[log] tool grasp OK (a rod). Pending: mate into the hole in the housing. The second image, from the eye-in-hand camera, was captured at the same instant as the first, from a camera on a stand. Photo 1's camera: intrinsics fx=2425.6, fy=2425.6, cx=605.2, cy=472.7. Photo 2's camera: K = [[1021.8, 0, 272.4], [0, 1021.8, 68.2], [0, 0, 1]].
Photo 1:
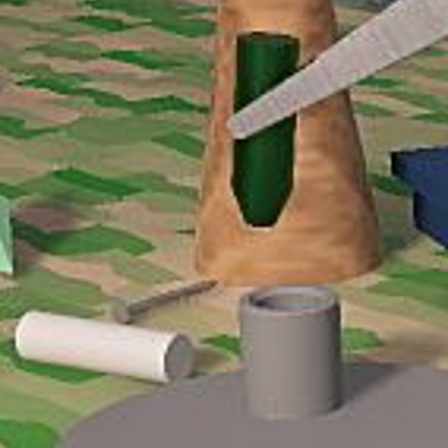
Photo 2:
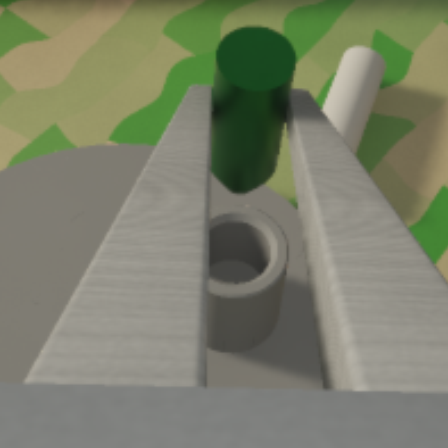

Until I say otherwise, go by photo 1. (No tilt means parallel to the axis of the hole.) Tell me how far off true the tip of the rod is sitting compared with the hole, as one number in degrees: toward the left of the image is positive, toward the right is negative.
5°
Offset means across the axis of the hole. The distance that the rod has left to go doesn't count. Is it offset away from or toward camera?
Away
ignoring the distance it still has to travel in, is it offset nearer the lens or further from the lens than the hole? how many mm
further from the lens, 1.1 mm
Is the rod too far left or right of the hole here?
left
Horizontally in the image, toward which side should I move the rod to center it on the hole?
The right.
